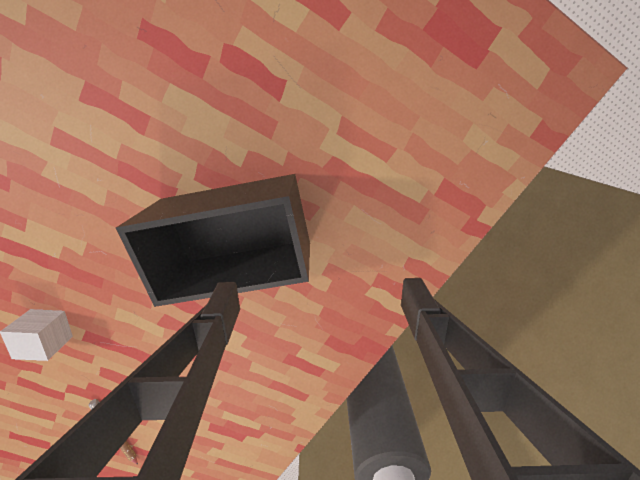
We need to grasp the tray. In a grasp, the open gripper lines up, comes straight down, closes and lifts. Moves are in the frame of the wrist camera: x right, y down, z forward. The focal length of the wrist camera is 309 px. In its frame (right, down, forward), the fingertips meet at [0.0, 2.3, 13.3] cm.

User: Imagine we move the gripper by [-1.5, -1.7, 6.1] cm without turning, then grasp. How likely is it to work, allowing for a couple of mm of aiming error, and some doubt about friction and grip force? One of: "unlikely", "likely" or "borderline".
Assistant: borderline
